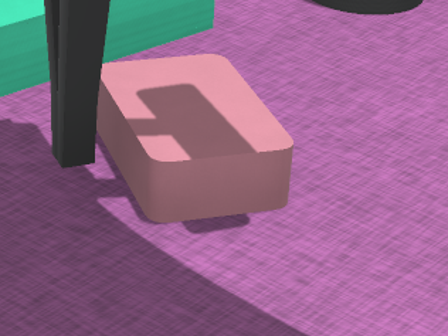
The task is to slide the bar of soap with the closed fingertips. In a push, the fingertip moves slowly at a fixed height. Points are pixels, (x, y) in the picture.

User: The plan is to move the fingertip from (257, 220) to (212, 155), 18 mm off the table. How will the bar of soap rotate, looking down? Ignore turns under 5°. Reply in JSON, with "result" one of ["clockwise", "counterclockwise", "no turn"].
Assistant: {"result": "no turn"}
